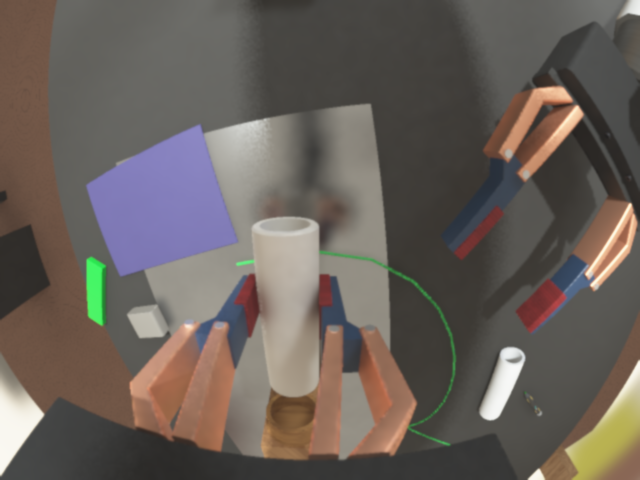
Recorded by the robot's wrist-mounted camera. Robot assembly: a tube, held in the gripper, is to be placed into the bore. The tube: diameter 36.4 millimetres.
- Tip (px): (294, 378)
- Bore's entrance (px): (293, 409)
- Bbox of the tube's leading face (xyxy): [269, 362, 318, 397]
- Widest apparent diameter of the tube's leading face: 49 px
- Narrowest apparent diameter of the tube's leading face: 35 px
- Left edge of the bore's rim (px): (270, 411)
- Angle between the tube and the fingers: 90°
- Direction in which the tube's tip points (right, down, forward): [0.00, 0.95, 0.31]
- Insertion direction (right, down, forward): [0.00, 0.95, 0.31]
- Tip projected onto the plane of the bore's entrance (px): (296, 410)
